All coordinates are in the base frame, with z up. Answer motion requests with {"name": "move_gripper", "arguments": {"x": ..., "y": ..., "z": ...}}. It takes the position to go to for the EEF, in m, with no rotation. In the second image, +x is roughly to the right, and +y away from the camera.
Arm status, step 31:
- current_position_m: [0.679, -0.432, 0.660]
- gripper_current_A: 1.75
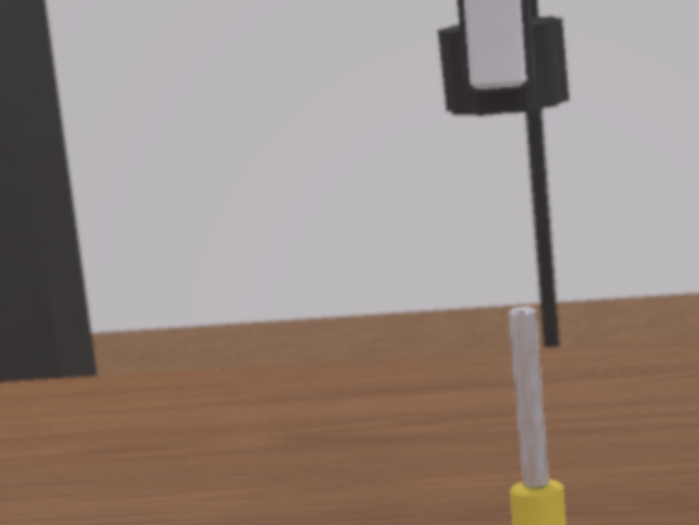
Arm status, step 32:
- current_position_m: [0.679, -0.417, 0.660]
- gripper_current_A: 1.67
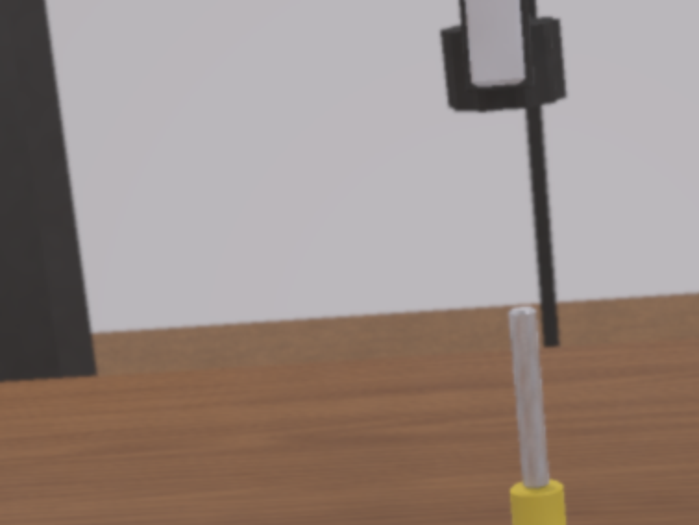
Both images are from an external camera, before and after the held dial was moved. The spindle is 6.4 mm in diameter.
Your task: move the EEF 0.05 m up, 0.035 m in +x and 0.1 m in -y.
{"name": "move_gripper", "arguments": {"x": 0.714, "y": -0.517, "z": 0.710}}
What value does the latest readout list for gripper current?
1.67 A
